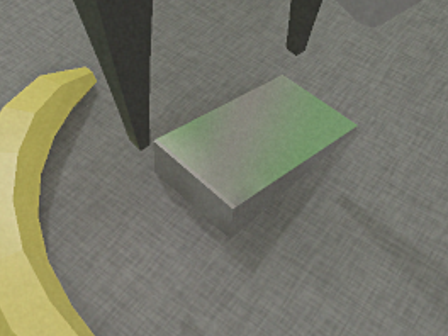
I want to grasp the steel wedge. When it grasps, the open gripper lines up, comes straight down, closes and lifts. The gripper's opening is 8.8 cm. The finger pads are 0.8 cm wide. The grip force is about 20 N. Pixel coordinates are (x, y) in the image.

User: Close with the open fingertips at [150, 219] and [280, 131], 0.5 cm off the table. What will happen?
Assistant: A finger hits the steel wedge on the way in.
